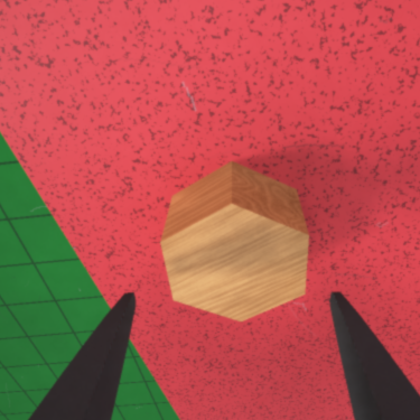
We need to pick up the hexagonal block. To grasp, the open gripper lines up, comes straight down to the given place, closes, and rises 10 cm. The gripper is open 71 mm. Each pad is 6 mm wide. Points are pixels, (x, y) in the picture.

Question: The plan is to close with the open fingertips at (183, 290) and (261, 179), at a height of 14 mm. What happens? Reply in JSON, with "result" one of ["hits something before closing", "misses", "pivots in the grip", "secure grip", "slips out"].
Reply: {"result": "secure grip"}
